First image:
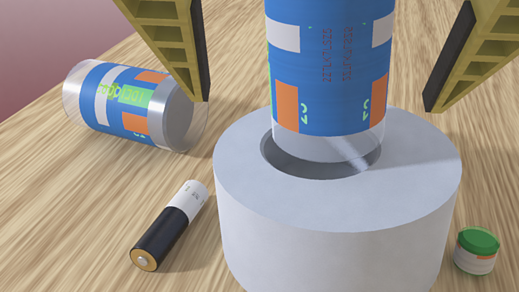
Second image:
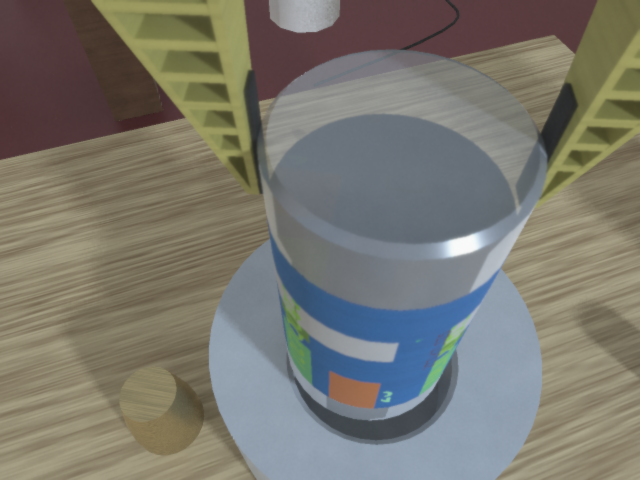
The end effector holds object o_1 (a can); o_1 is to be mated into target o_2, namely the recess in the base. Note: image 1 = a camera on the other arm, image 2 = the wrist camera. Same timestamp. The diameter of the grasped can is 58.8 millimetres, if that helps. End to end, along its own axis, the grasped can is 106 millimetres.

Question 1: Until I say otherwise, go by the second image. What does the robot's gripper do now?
Shift the can 3.2 mm right and 2.4 mm towards the camera. Then guide it straight in.
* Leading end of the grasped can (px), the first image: [327, 134]
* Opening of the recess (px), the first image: [319, 144]
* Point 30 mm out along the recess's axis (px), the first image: [320, 94]
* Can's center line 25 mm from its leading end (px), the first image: [327, 91]
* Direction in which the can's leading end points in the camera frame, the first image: [0.07, 0.85, 0.52]
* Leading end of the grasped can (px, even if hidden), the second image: [365, 341]
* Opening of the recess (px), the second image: [371, 355]
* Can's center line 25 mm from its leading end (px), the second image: [370, 311]
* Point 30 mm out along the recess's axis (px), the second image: [378, 319]
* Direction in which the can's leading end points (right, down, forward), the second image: [0.00, 0.56, 0.83]
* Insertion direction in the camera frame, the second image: [0.00, 0.58, 0.81]
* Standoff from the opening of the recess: 5.8 mm
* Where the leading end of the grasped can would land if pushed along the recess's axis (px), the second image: [364, 348]
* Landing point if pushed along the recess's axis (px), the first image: [326, 143]
